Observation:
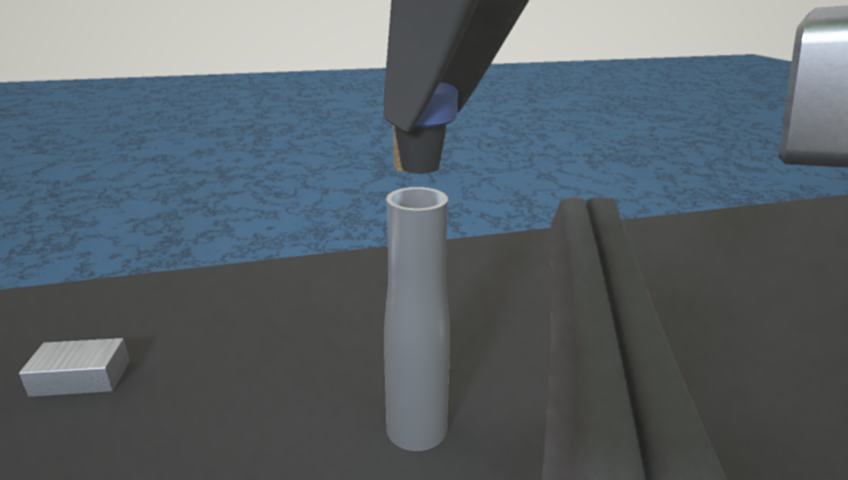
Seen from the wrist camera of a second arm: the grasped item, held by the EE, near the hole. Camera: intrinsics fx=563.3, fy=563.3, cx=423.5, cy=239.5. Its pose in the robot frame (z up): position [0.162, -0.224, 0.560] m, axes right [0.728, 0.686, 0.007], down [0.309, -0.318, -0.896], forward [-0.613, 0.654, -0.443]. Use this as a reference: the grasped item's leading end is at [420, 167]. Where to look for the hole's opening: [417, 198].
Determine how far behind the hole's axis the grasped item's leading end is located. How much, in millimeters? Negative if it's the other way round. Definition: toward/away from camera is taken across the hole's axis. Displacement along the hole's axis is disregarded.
-0.6

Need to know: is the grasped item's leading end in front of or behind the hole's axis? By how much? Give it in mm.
In front, 0.6 mm

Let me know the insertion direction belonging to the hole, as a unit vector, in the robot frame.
[0.00, 0.00, -1.00]

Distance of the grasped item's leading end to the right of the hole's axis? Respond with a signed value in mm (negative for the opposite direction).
1.0

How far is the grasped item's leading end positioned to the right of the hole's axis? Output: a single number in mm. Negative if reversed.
1.0

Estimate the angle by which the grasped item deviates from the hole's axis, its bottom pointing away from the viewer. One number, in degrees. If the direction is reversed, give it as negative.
0

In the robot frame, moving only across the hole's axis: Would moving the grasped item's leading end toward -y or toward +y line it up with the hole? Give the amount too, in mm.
-y, 0.3 mm
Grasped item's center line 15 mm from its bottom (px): [420, 123]
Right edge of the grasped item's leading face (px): [439, 167]
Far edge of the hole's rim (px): [417, 189]
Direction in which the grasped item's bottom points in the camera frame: [-0.01, 0.90, 0.44]
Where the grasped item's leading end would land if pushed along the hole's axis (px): [420, 198]
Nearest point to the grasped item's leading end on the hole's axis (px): [417, 166]
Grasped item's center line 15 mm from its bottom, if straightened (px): [420, 123]
